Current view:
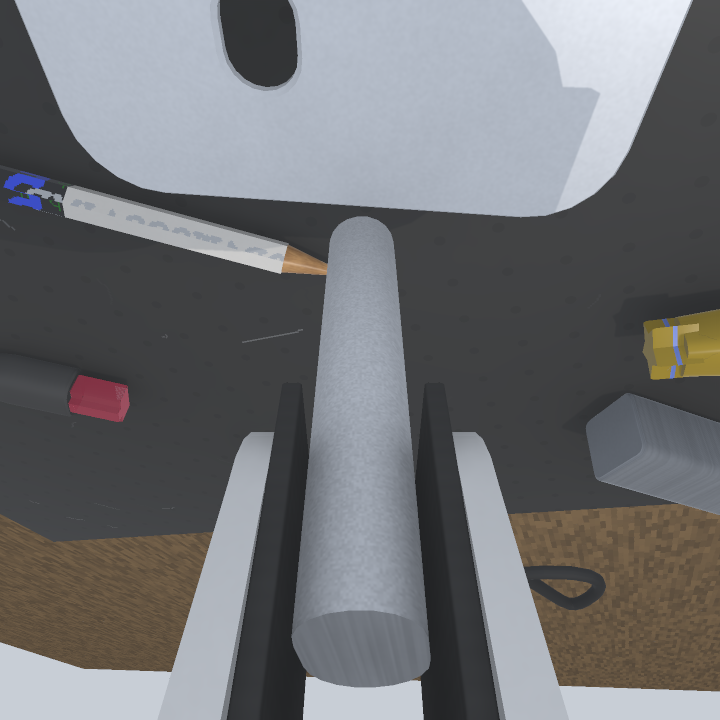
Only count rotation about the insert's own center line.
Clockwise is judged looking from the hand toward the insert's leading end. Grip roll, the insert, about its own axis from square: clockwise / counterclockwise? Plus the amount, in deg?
7 degrees counterclockwise
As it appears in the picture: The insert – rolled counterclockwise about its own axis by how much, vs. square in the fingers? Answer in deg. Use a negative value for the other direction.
7
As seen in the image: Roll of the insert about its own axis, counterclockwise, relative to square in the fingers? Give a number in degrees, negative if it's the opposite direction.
7
